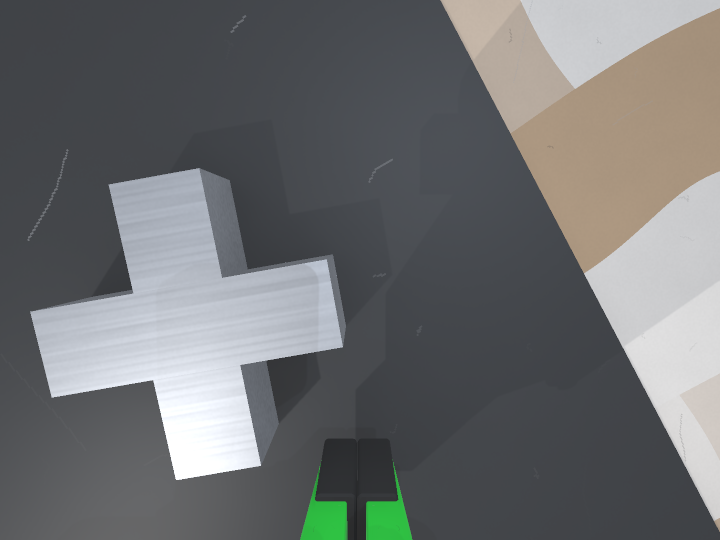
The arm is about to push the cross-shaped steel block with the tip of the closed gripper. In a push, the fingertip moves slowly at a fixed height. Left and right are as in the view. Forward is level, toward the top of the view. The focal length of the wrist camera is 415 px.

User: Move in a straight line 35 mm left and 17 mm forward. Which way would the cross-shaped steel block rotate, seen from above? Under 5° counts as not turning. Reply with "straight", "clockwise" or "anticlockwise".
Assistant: clockwise

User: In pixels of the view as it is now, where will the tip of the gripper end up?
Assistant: (230, 423)

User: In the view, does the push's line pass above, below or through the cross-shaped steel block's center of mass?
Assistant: Below it
